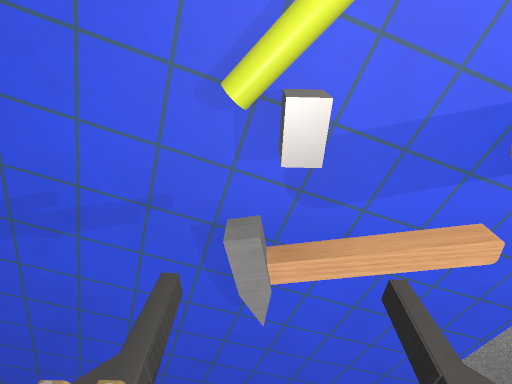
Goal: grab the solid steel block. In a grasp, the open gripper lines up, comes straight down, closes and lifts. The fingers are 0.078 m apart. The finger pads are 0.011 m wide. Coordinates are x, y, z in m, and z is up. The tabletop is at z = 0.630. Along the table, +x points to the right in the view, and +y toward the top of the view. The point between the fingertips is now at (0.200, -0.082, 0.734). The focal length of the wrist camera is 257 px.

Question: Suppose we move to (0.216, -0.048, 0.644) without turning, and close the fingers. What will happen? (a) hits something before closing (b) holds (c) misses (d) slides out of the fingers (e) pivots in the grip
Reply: b
